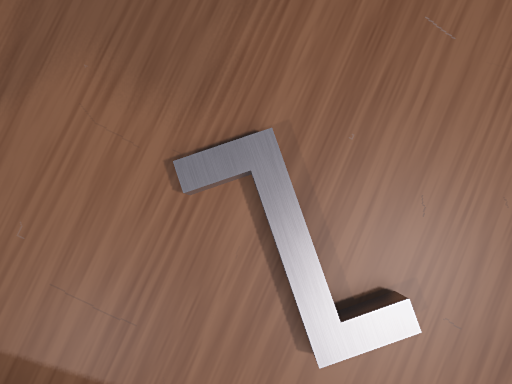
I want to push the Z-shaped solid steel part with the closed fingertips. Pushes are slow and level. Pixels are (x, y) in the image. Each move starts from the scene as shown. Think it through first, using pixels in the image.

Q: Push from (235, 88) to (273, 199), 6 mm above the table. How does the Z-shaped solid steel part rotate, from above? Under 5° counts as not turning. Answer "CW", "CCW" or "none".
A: Center of mass: (293, 244)
Looking along the push, its line passes 2 mm right of the center of mass.
That leaves almost no lever to turn it.
Answer: none

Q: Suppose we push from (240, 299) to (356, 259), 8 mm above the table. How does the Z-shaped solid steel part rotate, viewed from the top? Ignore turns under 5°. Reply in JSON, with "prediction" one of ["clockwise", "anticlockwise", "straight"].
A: Center of mass: (293, 244)
Looking along the push, its line passes 18 mm right of the center of mass.
Pushing on the right turns it counterclockwise.
Answer: {"prediction": "anticlockwise"}

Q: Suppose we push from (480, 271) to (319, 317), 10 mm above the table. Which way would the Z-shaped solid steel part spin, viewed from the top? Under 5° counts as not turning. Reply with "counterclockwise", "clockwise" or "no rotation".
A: Center of mass: (293, 244)
Looking along the push, its line passes 39 mm left of the center of mass.
Pushing on the left turns it clockwise.
Answer: clockwise

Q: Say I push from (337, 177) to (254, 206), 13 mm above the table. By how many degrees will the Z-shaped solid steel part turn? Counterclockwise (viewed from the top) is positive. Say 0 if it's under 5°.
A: Center of mass: (293, 244)
Looking along the push, its line passes 25 mm right of the center of mass.
Pushing on the right turns it counterclockwise.
Answer: 22

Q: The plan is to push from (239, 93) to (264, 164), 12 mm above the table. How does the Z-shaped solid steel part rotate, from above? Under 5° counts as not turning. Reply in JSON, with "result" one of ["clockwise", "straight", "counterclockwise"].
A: Center of mass: (293, 244)
Looking along the push, its line passes 1 mm right of the center of mass.
That leaves almost no lever to turn it.
Answer: {"result": "straight"}
